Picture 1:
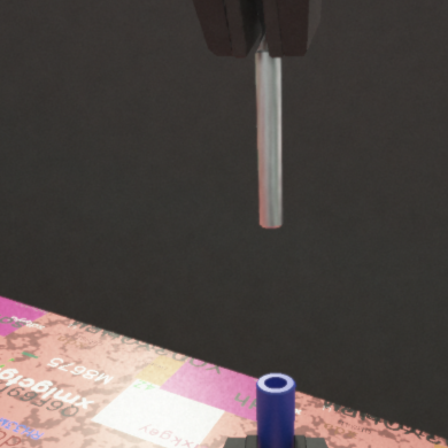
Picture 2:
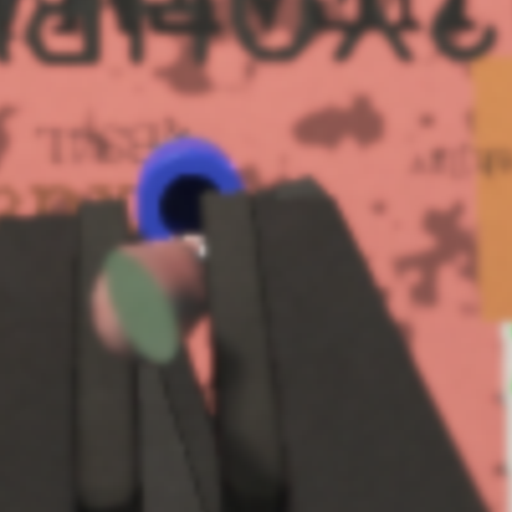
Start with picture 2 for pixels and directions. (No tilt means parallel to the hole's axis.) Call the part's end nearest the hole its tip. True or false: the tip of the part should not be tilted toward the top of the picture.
False
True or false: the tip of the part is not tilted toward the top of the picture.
True
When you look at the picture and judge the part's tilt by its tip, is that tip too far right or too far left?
The tip is too far right.
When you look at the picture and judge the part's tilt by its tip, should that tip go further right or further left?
The tip should go further left.
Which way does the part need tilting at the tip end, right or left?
Left
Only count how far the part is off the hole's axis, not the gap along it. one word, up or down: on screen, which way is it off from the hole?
down
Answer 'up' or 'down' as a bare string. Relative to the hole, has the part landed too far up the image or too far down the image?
down
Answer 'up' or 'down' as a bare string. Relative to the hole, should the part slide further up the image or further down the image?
up
